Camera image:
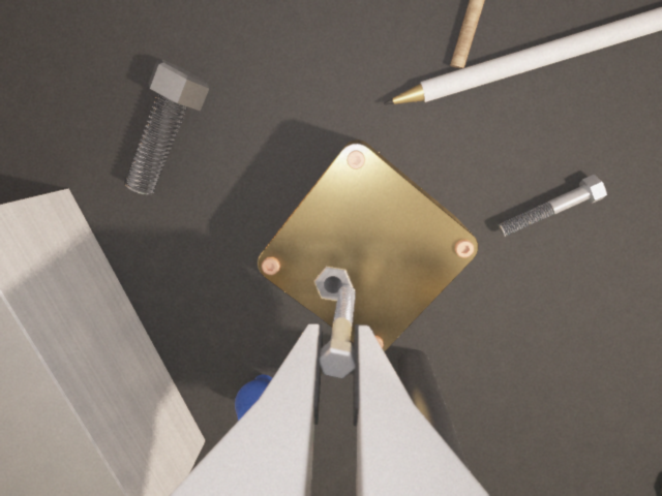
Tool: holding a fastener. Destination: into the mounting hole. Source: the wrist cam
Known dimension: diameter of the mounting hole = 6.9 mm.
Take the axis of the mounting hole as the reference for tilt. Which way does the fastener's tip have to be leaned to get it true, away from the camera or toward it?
Away
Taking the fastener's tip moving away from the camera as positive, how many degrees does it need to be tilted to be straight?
8°
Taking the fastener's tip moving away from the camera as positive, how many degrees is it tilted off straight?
-8°
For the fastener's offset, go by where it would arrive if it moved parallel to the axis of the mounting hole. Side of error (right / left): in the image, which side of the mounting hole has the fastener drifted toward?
Right
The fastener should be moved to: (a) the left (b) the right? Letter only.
a
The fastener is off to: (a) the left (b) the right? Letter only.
b
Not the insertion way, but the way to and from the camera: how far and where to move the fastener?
1.6 mm closer to the camera
